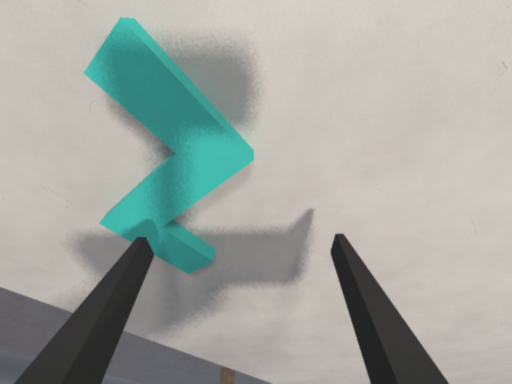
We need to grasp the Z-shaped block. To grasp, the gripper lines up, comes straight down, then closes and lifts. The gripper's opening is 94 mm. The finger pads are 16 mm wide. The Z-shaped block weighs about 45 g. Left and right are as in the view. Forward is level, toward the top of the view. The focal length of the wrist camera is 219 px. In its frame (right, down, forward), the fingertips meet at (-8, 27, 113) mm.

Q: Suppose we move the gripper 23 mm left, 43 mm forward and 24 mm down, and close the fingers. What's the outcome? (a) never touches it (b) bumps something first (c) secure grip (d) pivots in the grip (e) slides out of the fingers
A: c

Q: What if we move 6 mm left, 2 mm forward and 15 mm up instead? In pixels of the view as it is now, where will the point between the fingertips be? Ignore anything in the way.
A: (225, 267)

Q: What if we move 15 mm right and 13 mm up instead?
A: (271, 266)

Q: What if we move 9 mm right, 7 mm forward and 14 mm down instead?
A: (258, 215)

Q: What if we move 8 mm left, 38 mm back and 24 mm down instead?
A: (233, 252)
